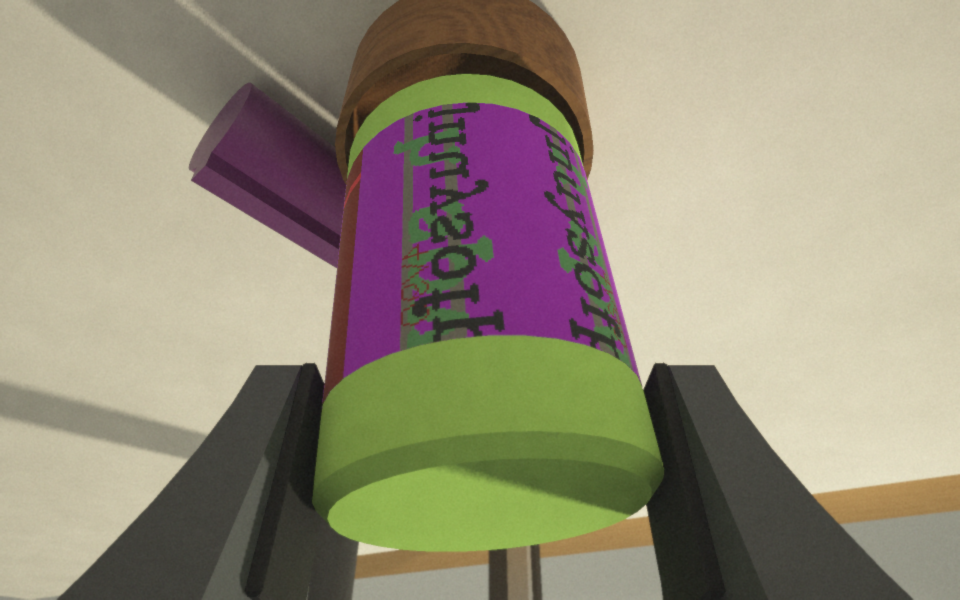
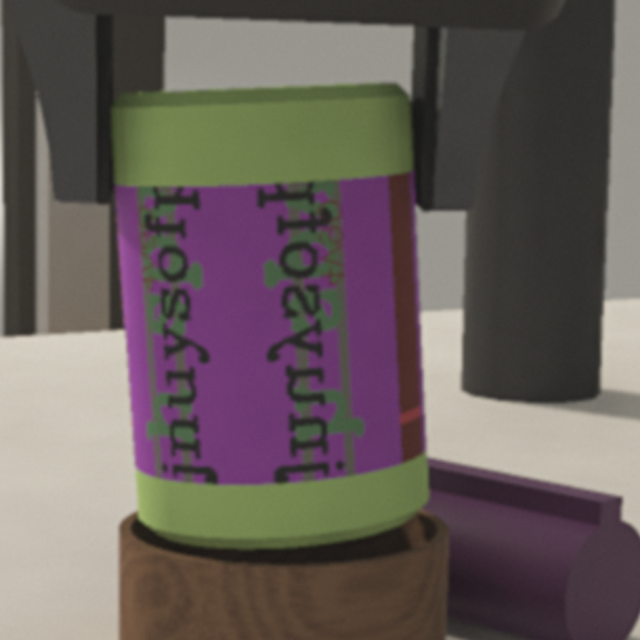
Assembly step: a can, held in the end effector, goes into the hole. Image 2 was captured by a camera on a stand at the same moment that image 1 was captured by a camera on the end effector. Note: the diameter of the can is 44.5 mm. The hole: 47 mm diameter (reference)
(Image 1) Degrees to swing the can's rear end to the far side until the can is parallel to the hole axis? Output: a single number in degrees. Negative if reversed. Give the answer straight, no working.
0

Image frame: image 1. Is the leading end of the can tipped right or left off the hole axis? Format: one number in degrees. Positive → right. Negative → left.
-4

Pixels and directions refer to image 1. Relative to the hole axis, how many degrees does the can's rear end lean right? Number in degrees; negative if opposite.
4
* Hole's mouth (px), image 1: (465, 165)
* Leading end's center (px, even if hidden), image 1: (464, 171)
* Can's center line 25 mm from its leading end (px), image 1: (472, 270)
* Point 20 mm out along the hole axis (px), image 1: (462, 240)
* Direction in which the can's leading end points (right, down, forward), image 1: [-0.07, -0.81, 0.59]
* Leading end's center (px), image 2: (285, 515)
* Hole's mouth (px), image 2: (285, 526)
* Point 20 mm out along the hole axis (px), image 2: (287, 398)
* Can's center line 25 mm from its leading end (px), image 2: (276, 355)
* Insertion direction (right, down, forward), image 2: [-0.03, 0.99, 0.15]
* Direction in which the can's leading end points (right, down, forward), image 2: [0.04, 0.99, 0.16]
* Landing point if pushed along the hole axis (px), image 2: (285, 525)
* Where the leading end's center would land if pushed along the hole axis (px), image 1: (465, 166)
